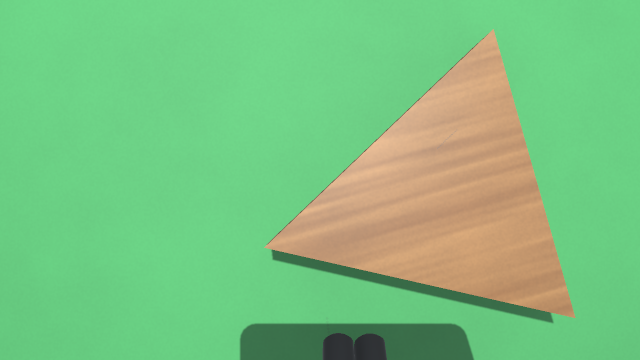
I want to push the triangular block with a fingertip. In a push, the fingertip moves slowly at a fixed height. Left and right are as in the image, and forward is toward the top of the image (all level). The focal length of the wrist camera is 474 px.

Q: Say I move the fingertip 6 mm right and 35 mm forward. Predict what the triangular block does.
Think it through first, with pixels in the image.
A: The push goes from [352, 356] to [375, 219].
In the image, it goes mostly up.
The center of mass is at [436, 197].
The push's line passes left of the center of mass.
Pushing up, left of the center of mass, turns it clockwise.
Answer: It slides, and turns clockwise by about 20° (seen from above).

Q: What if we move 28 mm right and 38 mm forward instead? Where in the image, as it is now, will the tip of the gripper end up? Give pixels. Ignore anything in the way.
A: [459, 209]

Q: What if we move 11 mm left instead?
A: [310, 356]
